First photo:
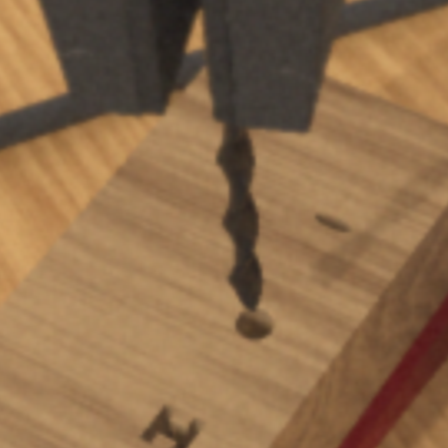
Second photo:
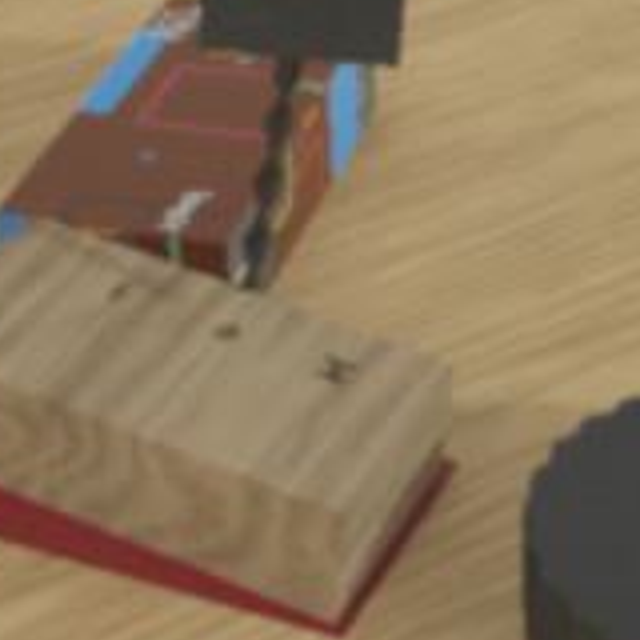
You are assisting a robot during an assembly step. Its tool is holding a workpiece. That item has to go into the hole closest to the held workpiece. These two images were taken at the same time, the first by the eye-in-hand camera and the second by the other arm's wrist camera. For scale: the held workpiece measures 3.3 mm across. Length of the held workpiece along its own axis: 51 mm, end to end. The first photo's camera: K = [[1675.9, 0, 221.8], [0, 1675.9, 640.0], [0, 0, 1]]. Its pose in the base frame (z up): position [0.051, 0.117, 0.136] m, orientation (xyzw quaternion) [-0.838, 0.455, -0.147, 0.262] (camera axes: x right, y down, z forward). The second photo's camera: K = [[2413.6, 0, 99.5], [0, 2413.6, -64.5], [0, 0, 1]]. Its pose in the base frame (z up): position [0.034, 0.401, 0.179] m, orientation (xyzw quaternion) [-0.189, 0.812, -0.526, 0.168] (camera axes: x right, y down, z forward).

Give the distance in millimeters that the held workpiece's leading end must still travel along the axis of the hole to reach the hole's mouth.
6.6 mm

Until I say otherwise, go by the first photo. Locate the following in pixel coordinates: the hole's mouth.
(255, 323)

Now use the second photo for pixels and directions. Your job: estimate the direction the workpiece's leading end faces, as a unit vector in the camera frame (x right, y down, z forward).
[-0.12, 0.89, 0.44]

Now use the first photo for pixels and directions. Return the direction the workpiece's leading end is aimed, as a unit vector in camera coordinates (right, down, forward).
[0.06, 0.40, 0.91]

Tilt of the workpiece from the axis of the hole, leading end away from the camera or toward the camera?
Away

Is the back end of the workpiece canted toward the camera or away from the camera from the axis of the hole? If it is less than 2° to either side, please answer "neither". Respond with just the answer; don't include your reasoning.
Toward

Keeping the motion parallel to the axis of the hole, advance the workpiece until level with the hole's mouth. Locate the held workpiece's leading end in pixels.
(250, 342)

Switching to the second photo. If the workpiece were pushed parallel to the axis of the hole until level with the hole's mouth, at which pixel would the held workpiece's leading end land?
(244, 332)

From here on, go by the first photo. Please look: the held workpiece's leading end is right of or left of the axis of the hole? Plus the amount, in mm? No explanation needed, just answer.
0.6 mm left

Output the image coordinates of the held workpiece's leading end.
(246, 298)

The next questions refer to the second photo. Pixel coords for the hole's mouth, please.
(224, 329)

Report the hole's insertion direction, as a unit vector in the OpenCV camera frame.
[-0.05, 0.89, 0.45]

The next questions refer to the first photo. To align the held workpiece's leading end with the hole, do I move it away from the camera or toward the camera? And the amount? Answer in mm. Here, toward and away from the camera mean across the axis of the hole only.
2.3 mm away

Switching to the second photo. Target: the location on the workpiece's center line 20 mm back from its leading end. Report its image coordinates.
(274, 145)

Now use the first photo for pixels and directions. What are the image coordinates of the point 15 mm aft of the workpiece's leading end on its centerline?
(237, 195)

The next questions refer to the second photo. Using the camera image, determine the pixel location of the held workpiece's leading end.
(248, 286)

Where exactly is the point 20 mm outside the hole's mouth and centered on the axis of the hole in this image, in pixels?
(236, 191)
